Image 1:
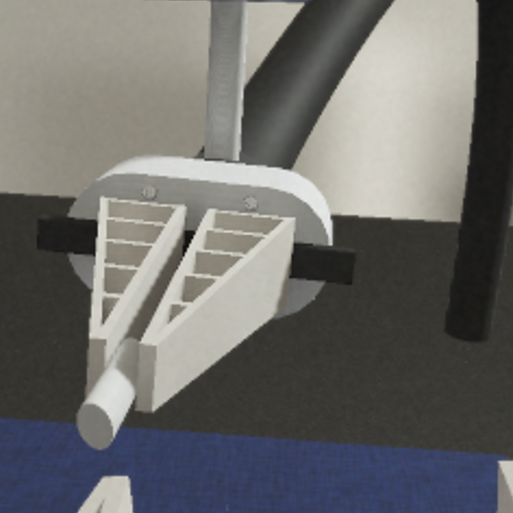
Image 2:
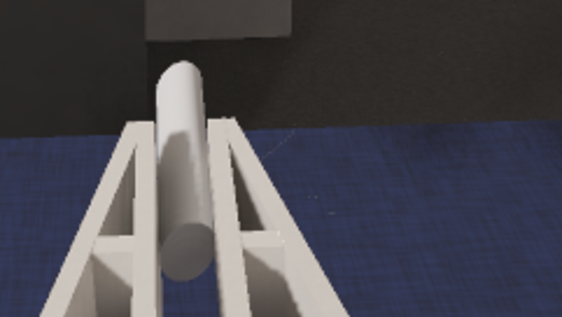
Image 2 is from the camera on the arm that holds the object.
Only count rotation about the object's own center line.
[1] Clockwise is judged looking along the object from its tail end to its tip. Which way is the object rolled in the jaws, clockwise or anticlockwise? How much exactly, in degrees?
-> 23 degrees clockwise
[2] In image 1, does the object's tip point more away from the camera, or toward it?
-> Toward
